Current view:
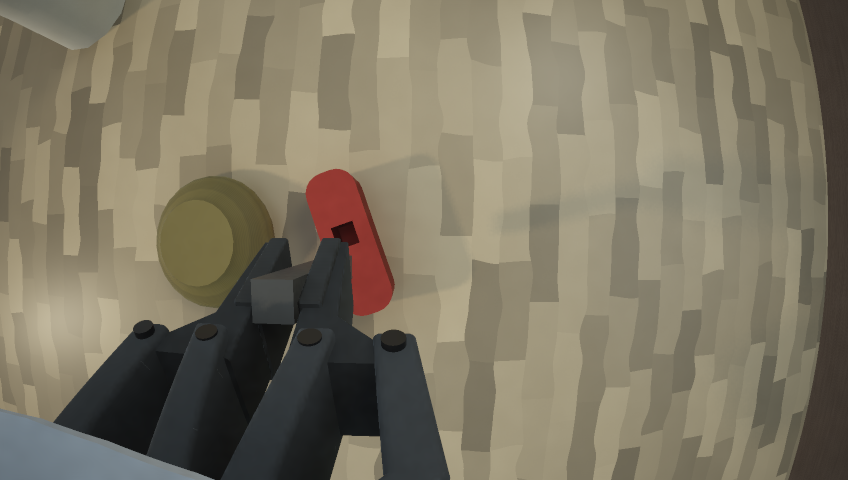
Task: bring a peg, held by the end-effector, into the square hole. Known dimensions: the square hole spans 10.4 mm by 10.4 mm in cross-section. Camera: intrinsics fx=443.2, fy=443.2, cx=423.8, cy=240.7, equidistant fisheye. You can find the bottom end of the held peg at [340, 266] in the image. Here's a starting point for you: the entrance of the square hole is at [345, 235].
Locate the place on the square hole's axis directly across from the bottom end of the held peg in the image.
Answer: [336, 236]
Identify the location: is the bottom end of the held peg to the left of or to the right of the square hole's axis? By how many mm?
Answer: right, 1.7 mm
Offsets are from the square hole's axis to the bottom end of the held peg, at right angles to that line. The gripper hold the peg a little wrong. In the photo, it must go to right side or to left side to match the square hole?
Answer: Left side
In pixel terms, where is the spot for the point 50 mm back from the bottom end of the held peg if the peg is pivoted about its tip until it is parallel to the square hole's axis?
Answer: [312, 281]
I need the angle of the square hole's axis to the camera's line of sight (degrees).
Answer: 9°
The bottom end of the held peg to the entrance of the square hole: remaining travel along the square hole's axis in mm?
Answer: Can't tell exactly when looking along the axis: about 12 to 33 mm. A side view would help.
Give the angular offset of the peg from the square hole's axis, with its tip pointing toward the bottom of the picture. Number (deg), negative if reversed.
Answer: 0
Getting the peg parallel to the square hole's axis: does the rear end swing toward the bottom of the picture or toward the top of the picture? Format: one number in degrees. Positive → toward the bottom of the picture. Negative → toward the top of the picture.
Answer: 0
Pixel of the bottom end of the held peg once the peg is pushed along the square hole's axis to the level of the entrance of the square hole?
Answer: [349, 262]
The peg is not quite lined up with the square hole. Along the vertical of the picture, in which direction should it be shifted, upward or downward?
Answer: Upward
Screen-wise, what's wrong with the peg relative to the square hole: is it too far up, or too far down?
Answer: It's too far down on the screen.
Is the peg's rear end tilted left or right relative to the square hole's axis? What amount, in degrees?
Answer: 0°
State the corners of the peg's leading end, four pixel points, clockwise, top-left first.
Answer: [329, 255], [351, 255], [352, 278], [329, 278]
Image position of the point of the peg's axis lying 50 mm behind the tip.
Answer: [312, 281]
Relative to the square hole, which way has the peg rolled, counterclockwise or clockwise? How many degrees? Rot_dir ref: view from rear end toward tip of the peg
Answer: clockwise, 19°
